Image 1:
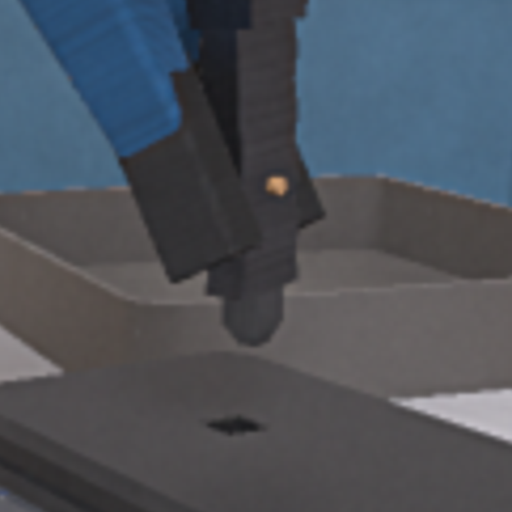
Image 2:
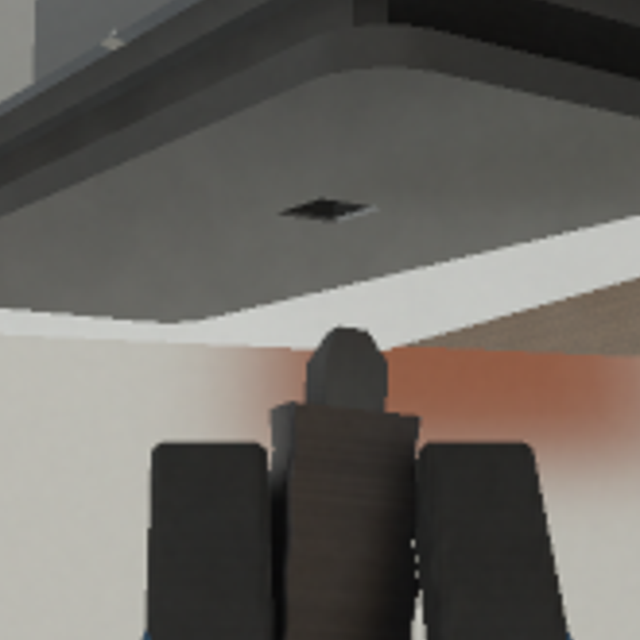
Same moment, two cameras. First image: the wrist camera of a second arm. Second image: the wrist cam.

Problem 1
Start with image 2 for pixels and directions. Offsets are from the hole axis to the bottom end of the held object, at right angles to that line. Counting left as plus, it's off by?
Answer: -1.4 mm
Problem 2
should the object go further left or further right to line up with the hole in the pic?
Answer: further left
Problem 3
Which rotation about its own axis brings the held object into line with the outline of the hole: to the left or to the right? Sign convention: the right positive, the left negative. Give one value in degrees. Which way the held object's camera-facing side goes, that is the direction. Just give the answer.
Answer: 18
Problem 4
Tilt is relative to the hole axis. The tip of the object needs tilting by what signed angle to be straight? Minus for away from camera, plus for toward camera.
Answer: +3°
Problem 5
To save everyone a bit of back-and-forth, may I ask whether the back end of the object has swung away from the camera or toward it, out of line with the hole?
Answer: Toward
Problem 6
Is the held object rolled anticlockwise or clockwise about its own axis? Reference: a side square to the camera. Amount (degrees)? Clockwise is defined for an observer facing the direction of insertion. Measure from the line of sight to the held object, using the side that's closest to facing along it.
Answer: Unclear from this view: probably between 44° clockwise and 14° clockwise. I'd look again from closer, or from another side.
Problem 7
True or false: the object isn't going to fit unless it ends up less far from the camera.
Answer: True
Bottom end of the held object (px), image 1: [253, 343]
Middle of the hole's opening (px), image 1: [235, 425]
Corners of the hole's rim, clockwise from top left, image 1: [201, 422], [240, 416], [269, 427], [229, 434]
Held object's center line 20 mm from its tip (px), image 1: [250, 183]
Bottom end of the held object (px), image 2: [347, 330]
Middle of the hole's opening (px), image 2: [328, 211]
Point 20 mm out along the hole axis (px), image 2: [335, 437]
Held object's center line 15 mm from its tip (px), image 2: [341, 505]
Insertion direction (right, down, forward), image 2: [0.00, -0.94, 0.33]
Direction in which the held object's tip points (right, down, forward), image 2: [0.07, -0.93, 0.37]
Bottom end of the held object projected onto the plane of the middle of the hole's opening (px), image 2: [343, 214]
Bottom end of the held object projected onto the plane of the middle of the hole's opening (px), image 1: [249, 423]
